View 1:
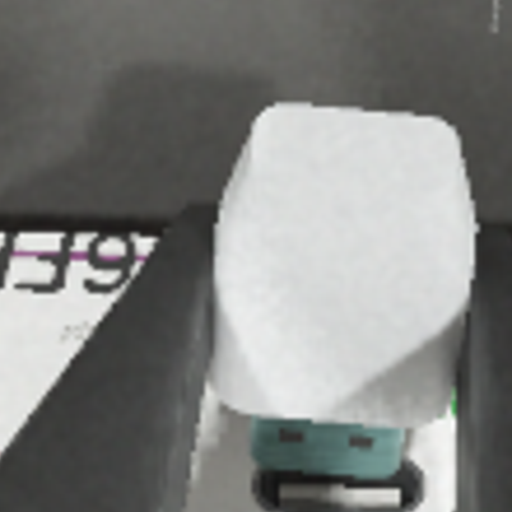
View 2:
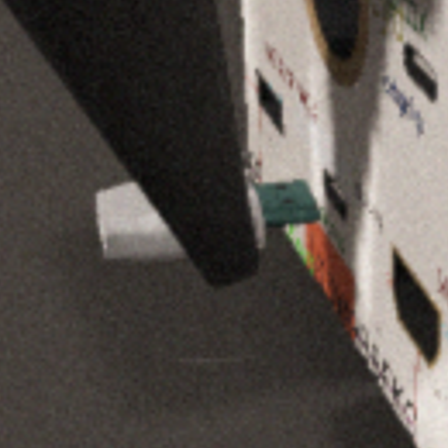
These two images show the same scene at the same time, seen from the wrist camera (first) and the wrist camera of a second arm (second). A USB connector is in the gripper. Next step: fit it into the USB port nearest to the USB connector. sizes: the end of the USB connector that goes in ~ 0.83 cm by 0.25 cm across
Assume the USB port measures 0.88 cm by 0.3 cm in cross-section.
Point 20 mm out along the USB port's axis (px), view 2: (168, 220)
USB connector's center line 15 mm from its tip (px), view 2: (185, 215)
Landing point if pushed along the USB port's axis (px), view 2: (336, 196)
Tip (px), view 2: (313, 200)
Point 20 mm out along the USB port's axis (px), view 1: (327, 249)
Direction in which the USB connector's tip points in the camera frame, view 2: [0.99, -0.13, 0.05]
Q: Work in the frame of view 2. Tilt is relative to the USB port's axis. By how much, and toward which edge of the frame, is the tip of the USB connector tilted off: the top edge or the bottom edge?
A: 2° toward the bottom edge
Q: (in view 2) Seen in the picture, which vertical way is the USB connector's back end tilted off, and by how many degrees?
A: Up, 2°
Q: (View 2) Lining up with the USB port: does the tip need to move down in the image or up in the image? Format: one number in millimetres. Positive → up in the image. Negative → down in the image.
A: +0.3
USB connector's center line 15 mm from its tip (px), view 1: (342, 277)
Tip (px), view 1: (325, 454)
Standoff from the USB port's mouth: 2.9 mm
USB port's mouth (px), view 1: (338, 485)
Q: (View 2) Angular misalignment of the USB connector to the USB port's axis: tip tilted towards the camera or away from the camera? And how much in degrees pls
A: 5° towards
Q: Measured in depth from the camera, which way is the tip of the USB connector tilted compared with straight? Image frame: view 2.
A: Toward the camera
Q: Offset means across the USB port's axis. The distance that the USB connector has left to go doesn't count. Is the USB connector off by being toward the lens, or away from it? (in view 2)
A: Toward the lens, 0.6 mm.
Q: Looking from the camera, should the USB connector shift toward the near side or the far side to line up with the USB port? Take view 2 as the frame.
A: Far side
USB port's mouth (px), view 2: (334, 194)
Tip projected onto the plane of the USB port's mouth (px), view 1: (326, 485)
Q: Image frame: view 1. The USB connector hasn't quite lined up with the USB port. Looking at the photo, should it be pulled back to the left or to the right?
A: It should be pulled back to the right.
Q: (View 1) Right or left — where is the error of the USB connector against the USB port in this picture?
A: Left
